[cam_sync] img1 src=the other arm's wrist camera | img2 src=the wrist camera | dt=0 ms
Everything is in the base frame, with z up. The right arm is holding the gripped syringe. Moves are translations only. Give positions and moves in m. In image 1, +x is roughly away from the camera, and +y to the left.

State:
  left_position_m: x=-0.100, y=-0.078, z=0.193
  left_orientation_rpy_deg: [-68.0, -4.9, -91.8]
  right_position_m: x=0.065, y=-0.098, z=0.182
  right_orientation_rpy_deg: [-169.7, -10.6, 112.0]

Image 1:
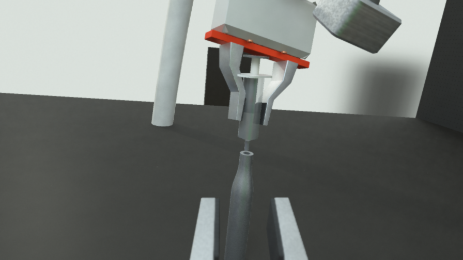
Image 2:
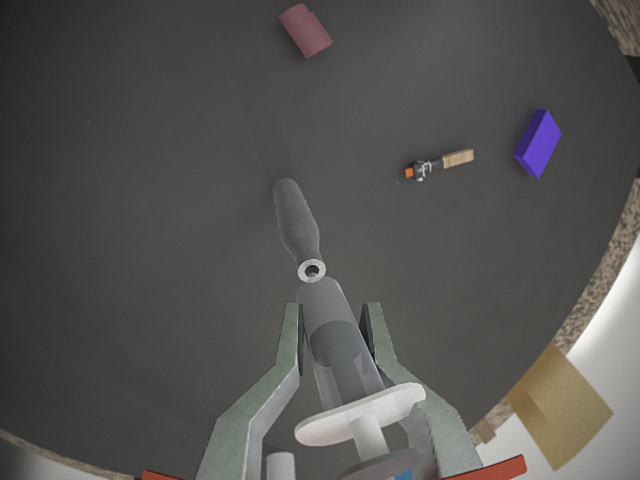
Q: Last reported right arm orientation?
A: [-169.7, -10.6, 112.0]

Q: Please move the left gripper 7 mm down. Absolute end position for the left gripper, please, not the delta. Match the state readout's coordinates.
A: x=-0.100, y=-0.078, z=0.186
